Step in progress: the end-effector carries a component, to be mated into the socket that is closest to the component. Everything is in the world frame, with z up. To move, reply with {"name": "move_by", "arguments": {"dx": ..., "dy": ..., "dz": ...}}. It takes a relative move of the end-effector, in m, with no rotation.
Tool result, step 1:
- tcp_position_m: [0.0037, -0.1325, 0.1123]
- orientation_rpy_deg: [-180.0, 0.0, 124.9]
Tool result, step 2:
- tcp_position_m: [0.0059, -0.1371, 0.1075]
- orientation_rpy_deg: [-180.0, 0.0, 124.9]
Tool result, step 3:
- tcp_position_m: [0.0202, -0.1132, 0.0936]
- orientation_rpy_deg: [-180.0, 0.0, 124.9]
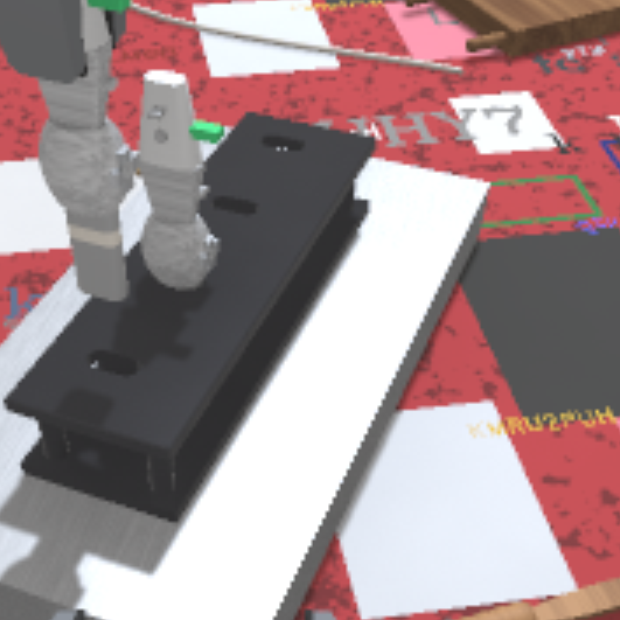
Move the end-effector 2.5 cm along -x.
{"name": "move_by", "arguments": {"dx": -0.0250, "dy": 0.0000, "dz": 0.0000}}
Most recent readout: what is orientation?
[-180.0, 0.0, 124.9]
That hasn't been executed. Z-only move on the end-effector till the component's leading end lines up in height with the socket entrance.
{"name": "move_by", "arguments": {"dx": 0.0000, "dy": 0.0000, "dz": -0.0165}}
